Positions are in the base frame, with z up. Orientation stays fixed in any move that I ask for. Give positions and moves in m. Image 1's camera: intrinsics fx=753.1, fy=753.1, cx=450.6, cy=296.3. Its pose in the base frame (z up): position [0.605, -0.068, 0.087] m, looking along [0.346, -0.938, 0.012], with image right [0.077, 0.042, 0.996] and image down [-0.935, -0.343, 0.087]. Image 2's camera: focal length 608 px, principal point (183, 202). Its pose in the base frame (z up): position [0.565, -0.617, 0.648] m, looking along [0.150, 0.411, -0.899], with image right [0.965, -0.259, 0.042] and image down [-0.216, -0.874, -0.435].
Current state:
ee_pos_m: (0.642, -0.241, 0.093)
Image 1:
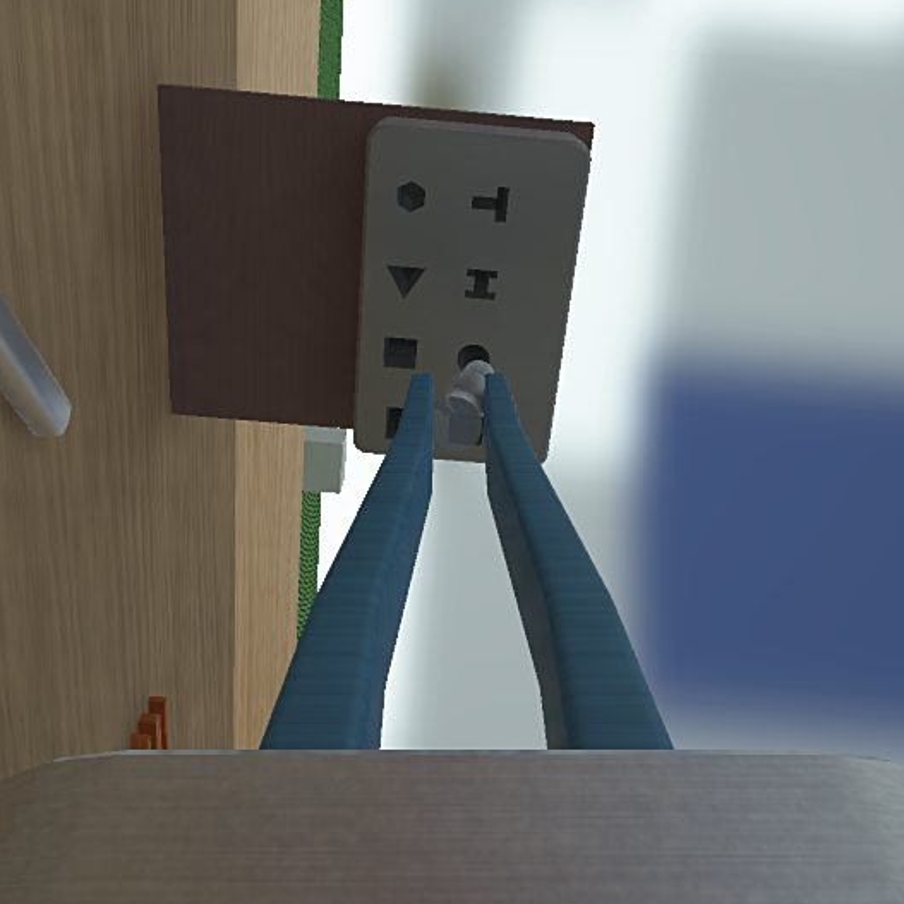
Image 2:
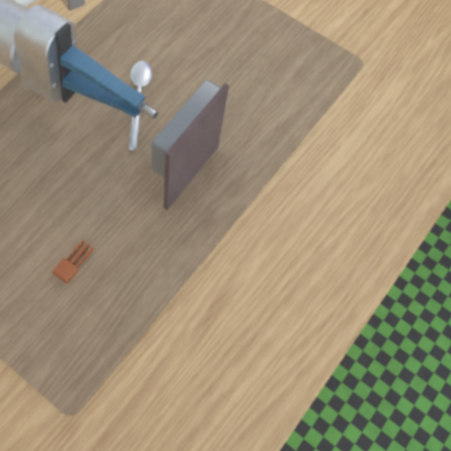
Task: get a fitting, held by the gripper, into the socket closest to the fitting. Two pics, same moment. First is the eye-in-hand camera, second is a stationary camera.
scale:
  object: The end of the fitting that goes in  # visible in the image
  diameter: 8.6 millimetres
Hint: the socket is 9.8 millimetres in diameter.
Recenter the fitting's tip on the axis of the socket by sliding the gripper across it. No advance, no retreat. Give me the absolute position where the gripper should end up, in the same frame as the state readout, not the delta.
(0.637, -0.245, 0.092)

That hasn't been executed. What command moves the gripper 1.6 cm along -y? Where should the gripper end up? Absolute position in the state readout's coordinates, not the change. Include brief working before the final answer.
Now at (0.642, -0.241, 0.093)
Move by (0.000, -0.016, 0.000)
x: 0.642 + 0.000 = 0.642
y: -0.241 - 0.016 = -0.257
z: 0.093 + 0.000 = 0.093
Answer: (0.642, -0.257, 0.093)
